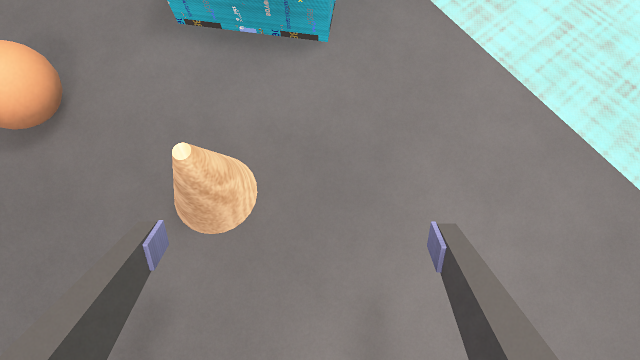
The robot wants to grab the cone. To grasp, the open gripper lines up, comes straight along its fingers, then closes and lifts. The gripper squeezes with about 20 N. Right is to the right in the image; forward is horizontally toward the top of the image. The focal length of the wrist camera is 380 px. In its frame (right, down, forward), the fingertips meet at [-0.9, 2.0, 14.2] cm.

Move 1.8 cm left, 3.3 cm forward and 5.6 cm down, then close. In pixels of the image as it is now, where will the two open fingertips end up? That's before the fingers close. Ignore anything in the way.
[181, 196] and [361, 197]

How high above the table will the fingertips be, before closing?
1.3 cm

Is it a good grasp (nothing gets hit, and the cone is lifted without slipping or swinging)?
No
